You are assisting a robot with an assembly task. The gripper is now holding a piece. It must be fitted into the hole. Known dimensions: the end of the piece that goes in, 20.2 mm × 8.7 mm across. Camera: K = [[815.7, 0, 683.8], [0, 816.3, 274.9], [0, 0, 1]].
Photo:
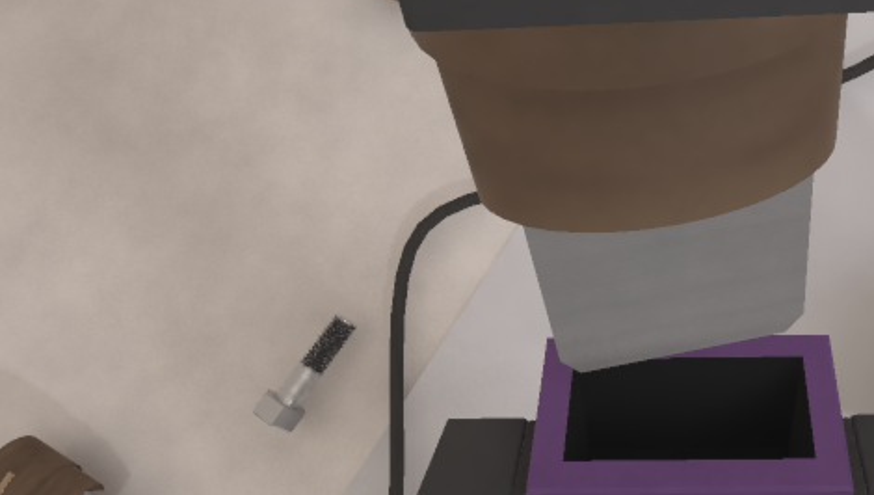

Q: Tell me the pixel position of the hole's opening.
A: (688,406)
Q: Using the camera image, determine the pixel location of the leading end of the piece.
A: (675,318)
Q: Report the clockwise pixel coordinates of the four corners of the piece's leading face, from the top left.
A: (571,306), (761,269), (785,332), (581,372)
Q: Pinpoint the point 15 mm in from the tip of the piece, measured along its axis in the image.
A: (661,186)
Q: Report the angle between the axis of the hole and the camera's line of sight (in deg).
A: 33
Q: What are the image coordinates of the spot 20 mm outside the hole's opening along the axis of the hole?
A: (687,262)
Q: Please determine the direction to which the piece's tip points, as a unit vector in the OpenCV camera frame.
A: [0.06, 0.69, 0.72]
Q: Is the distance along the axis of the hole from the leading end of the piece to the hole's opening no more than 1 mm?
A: No
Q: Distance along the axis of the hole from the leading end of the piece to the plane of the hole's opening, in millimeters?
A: 11 mm
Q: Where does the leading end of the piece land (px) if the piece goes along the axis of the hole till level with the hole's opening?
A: (677,391)
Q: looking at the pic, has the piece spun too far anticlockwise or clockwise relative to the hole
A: anticlockwise
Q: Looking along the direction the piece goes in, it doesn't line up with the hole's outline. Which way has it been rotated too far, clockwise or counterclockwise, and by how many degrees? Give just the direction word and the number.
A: counterclockwise 11
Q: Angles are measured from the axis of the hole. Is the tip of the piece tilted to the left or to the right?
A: The tip is tilted to the right.
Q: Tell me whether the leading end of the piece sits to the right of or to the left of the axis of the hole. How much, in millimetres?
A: 1 mm left
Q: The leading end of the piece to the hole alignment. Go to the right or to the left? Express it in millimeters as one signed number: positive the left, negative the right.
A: -1
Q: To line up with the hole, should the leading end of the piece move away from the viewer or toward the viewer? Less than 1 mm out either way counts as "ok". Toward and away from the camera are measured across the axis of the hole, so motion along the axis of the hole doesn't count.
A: Toward
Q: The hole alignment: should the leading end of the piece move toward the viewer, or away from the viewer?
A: Toward
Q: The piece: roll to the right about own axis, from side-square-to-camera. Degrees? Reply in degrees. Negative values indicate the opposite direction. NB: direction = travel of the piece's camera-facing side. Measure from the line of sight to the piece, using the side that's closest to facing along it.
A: 7
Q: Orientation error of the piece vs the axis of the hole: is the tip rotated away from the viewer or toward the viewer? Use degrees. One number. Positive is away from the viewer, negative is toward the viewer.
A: -1
